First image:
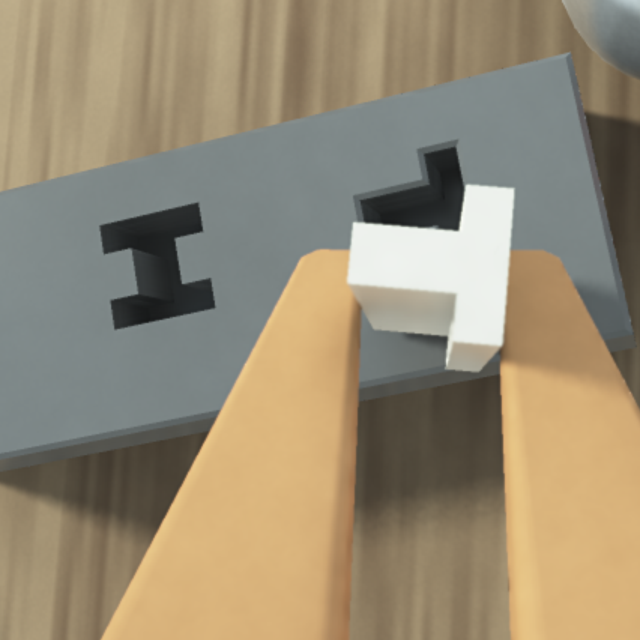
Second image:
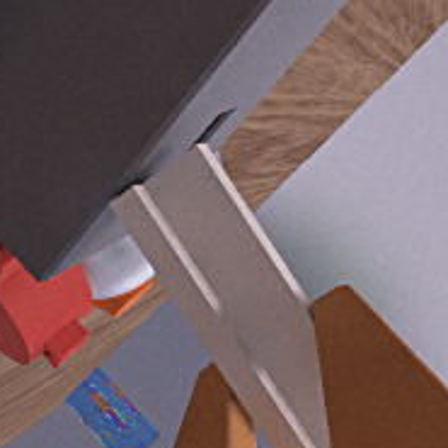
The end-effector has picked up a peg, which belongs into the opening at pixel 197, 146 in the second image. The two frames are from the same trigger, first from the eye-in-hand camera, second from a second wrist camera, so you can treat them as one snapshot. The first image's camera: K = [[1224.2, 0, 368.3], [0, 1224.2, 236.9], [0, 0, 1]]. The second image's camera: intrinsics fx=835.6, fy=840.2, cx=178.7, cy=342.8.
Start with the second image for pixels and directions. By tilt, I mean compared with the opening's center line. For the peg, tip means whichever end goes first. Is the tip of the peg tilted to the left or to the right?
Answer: The tip is tilted to the right.
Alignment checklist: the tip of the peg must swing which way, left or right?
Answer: left
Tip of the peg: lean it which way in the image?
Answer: Left
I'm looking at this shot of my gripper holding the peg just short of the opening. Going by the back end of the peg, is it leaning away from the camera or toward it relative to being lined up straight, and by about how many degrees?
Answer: Away from the camera, 3.8°
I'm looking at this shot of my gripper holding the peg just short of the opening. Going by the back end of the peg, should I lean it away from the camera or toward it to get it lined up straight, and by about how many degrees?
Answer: Toward the camera, 3.8°
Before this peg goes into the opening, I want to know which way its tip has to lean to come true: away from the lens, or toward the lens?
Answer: Away from the lens
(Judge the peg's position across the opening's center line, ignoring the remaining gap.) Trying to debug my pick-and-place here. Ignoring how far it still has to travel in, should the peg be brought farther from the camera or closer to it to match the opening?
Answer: Farther
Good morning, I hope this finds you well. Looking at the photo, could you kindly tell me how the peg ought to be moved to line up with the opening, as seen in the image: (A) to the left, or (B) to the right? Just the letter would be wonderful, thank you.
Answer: B
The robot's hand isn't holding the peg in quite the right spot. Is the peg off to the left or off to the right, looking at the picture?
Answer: It's off to the left.
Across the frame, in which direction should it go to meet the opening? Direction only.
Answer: right
